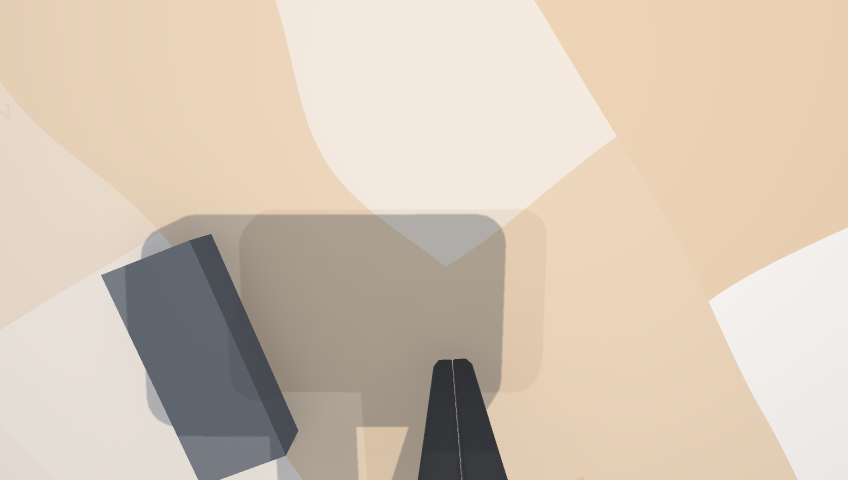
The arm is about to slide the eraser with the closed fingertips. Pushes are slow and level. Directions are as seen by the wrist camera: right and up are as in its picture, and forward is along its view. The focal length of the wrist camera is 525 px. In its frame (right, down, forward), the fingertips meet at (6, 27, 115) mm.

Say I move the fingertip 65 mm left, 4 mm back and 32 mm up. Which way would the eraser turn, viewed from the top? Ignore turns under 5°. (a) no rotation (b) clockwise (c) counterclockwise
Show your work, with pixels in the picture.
The push goes from (452, 365) to (144, 217).
In the picture, it goes mostly left.
The center of mass is at (206, 358).
The push's line passes above the center of mass.
Pushing left, above the center of mass, turns it counterclockwise.
Answer: c

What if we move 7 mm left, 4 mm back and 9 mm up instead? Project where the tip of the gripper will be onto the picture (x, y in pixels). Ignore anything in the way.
(418, 326)

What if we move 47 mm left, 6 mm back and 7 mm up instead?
(226, 338)

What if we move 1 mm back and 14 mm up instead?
(452, 299)
